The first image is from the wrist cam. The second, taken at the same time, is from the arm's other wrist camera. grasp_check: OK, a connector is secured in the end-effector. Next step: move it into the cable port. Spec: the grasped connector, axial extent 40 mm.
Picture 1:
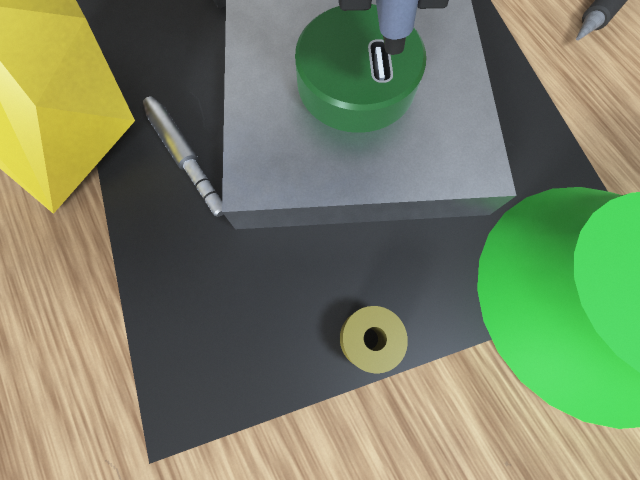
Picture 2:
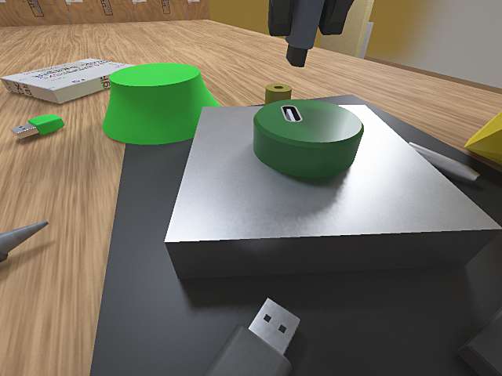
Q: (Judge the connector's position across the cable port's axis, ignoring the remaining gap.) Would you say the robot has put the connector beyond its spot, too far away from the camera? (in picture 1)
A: No
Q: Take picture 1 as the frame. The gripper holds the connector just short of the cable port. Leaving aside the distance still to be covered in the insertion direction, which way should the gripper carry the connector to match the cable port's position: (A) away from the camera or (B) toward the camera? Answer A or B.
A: A
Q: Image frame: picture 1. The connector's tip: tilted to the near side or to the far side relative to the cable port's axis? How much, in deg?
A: Far side, 2°
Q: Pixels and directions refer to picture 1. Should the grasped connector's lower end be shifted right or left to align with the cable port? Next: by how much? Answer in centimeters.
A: Left, 0.17 cm
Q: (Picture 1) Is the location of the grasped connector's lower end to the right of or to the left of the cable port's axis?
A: Right
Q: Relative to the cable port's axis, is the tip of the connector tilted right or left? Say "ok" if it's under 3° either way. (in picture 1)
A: Right
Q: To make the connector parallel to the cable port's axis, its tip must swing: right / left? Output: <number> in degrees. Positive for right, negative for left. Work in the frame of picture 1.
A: -6
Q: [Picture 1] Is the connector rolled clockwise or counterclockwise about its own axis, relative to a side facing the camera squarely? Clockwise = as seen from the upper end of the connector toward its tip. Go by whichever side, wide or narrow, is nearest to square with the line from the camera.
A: Counterclockwise
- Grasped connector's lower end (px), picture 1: (392, 32)
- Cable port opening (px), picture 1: (380, 60)
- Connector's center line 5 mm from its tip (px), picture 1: (393, 19)
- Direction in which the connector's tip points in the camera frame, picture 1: [0.12, 0.27, 0.95]
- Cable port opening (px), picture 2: (291, 113)
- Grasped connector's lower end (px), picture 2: (294, 62)
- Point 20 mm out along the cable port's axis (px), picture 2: (296, 68)
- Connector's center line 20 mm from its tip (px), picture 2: (305, 8)
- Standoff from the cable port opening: 2.08 cm
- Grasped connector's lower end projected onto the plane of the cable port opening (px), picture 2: (289, 107)
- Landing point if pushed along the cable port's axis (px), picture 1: (381, 77)
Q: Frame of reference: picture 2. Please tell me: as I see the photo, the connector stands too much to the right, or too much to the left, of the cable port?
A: Too much to the left
